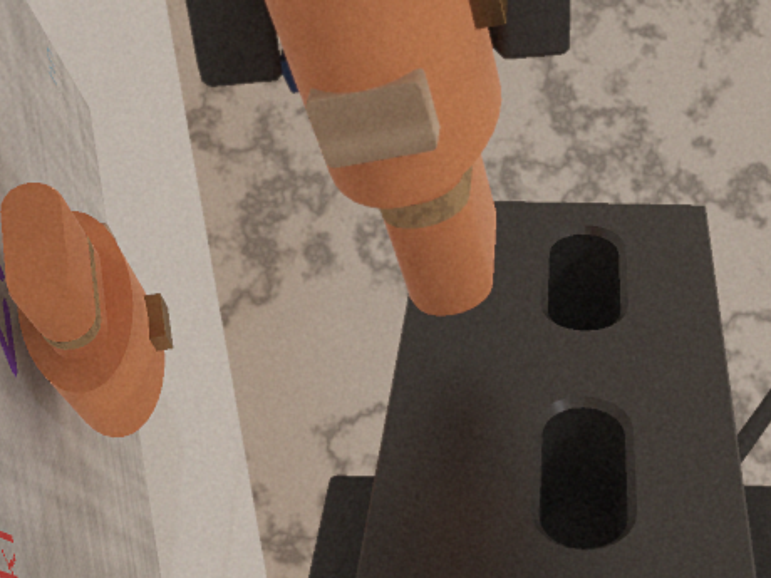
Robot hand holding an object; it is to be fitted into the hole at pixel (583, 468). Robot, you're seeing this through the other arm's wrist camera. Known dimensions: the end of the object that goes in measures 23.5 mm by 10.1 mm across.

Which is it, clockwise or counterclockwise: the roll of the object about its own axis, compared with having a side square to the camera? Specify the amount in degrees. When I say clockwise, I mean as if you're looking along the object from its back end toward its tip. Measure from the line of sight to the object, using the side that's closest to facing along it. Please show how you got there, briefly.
Across its tip, its midline runs from [418, 264] to [494, 252]
Square to the camera, that would run from [419, 269] to [493, 247]
So it's rolled about 13° clockwise
Answer: Clockwise, 13°
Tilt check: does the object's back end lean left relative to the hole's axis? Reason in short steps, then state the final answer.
Tip at [456, 258]
30 mm back along its center line: [385, 18]
If it were straight, that would be at [441, 12]
The difference has a component of 56.4 px left
At about 9.72 px/mm, that's 56.4 / 9.72 = 5.8 mm
Its back end leans asin(5.8 / 30) = 11° that way, so its tip points right
Answer: Yes
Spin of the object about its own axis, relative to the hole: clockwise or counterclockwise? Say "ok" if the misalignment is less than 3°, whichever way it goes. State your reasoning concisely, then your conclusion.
Across its tip, its midline runs from [418, 264] to [494, 252]
Matched to the hole, that would run from [418, 264] to [494, 253]
So it's rolled about 1° counterclockwise
Answer: ok
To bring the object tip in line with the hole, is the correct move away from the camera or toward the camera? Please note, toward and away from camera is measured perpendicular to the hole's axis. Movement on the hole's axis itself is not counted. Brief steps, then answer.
Tip at [456, 258], hole at [583, 468]
Gap along the axis ≈ 14.8 mm
Pushed straight in, it lands at [462, 352]
Its miss has a component of 116.4 px away from the camera
Scale that way ≈ 5.33 px/mm
Offset = 116.4 / 5.33 = 21.8 mm
Answer: Toward
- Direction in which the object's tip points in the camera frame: [0.19, 0.67, 0.72]
